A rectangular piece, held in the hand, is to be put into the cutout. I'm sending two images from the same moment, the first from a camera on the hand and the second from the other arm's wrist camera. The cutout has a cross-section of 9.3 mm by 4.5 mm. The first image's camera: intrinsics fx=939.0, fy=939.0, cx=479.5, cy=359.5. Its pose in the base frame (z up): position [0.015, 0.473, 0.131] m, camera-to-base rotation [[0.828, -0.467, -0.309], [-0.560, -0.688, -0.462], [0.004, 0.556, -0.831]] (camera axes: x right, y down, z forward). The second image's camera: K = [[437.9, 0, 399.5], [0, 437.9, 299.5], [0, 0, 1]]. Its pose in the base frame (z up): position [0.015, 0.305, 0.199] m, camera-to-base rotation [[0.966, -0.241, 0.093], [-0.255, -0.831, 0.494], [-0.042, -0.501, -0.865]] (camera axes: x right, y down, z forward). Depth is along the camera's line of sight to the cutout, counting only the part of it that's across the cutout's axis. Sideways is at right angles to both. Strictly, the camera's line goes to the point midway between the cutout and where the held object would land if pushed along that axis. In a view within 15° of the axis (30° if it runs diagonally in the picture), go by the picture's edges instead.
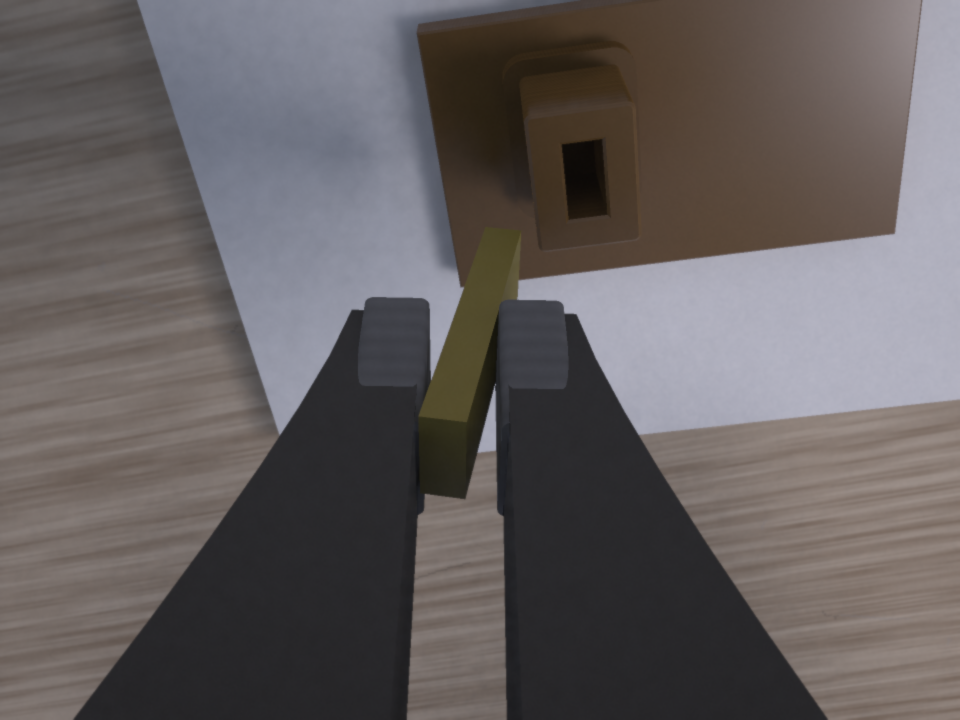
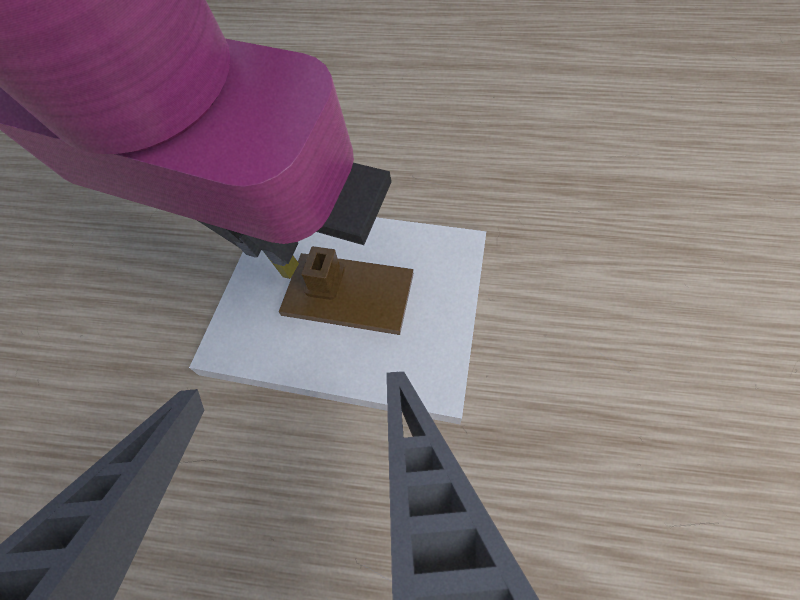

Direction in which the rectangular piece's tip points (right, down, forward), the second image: [0.21, 0.52, 0.83]
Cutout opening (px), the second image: x=318, y=261
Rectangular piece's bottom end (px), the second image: x=290, y=270
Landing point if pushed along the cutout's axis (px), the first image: x=501, y=256
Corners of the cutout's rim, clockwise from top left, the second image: x=316, y=252, x=325, y=254, x=320, y=270, x=311, y=268
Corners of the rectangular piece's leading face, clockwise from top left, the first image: x=485, y=227, x=521, y=230, x=517, y=296, x=483, y=293
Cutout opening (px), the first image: x=585, y=181
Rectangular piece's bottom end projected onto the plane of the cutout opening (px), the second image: x=291, y=272
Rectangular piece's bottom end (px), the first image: x=502, y=262

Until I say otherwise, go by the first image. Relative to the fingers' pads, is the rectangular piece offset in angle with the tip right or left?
Right
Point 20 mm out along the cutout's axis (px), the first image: x=605, y=264

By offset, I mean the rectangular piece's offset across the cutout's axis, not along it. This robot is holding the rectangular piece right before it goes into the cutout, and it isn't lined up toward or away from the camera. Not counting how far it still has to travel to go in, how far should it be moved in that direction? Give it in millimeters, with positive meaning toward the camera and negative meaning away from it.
+8 mm

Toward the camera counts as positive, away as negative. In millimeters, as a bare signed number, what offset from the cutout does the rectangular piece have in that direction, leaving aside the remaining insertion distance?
-8
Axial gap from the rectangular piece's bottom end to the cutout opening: 0.2 cm
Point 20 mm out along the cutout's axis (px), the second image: x=309, y=234

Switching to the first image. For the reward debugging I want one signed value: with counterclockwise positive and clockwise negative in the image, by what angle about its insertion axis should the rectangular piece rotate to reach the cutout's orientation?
9.3°
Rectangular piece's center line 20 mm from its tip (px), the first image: x=472, y=359

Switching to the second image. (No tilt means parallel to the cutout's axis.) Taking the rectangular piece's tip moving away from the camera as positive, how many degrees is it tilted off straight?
-5.7°

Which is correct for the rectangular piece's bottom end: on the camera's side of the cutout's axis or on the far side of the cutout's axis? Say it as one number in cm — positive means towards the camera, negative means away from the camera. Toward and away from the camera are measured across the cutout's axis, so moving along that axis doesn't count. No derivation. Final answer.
0.1

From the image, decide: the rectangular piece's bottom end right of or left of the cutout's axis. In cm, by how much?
1.3 cm left

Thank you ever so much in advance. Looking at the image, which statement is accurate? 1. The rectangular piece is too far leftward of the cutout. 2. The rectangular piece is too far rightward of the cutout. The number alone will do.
1

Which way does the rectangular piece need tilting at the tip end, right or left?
Left

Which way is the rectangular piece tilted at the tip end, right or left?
Right
